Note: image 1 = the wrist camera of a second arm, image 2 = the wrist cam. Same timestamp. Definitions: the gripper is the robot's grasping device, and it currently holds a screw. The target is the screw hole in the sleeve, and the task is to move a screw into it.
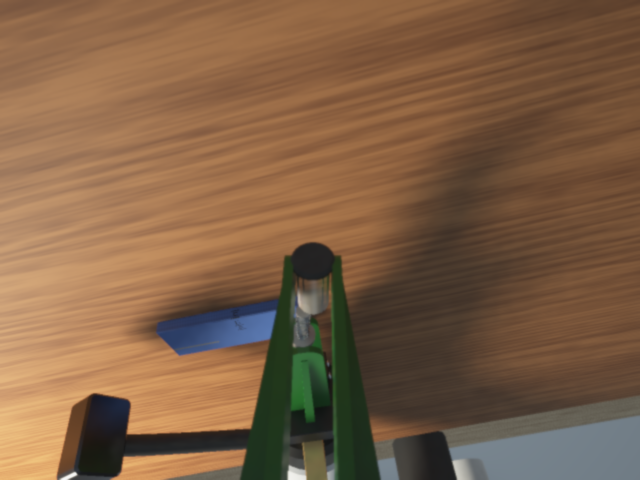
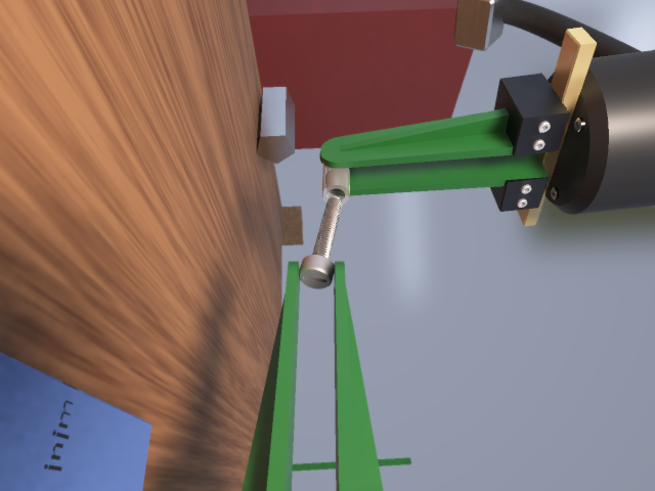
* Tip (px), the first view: (303, 310)
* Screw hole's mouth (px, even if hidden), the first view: (313, 300)
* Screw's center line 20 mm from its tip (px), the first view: (302, 326)
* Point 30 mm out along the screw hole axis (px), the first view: (314, 336)
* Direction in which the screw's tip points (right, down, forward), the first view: [0.04, -0.46, -0.88]
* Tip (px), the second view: (335, 201)
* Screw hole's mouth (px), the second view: (336, 195)
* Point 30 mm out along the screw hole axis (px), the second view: (336, 252)
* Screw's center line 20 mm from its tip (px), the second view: (325, 239)
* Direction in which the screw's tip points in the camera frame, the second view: [0.19, -0.73, 0.66]
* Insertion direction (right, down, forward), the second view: [0.01, -0.75, 0.66]
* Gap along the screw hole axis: 0.008 m
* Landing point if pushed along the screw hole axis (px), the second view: (335, 188)
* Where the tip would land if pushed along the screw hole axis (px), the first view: (302, 300)
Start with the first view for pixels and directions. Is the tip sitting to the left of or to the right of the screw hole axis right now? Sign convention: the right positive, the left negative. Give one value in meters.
-0.004
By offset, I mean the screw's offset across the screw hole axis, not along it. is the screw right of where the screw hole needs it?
no
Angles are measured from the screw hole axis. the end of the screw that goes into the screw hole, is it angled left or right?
right
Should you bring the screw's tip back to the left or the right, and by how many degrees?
The left, 1.7°
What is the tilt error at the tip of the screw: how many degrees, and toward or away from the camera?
9.9° toward the camera
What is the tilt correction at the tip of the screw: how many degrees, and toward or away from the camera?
9.9° away from the camera
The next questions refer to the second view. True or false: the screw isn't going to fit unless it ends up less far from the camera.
False
